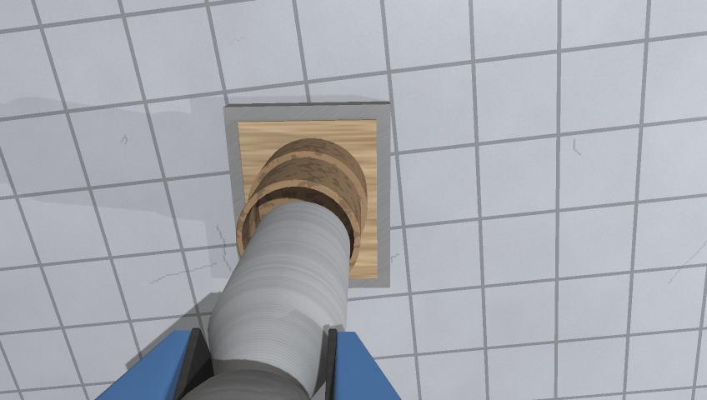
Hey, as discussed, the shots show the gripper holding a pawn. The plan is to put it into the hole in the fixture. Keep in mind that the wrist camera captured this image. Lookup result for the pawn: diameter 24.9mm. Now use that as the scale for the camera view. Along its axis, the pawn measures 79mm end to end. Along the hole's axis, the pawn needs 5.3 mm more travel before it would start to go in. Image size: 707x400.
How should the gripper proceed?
It's lined up and straight, so push it straight in.
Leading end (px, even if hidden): (302, 246)
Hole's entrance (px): (298, 240)
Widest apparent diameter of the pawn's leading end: 93 px
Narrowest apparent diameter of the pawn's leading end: 84 px
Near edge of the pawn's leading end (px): (314, 204)
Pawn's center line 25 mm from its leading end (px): (288, 294)
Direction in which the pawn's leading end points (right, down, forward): [0.01, -0.32, 0.95]
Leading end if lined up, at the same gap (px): (295, 248)
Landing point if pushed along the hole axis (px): (304, 238)
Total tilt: 0°
